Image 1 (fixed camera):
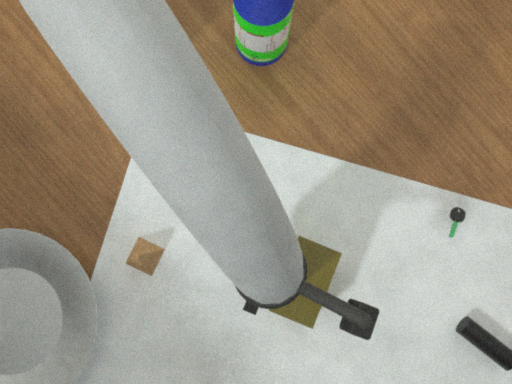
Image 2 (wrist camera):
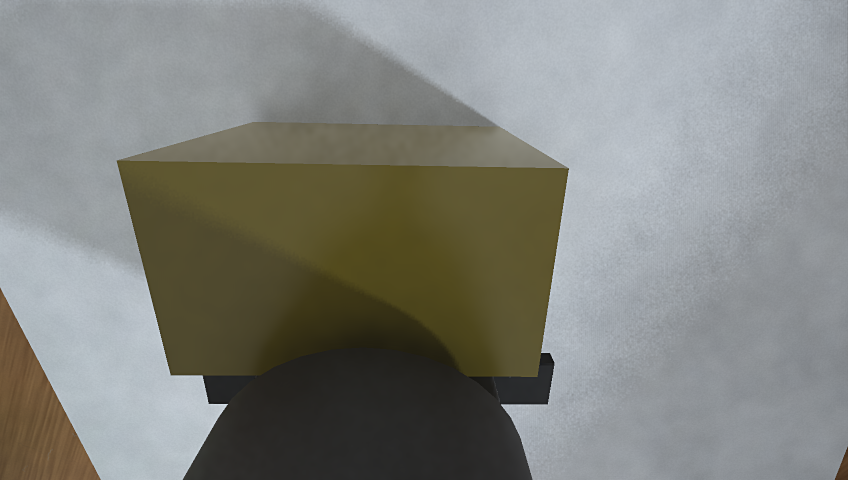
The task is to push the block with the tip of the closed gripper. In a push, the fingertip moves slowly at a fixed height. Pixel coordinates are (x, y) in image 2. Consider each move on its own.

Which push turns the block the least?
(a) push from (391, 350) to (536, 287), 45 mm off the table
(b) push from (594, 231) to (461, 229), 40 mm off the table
(b)

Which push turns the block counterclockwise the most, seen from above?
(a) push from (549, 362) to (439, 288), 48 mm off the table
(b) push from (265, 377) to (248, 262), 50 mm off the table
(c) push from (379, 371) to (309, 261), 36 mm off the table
(a)
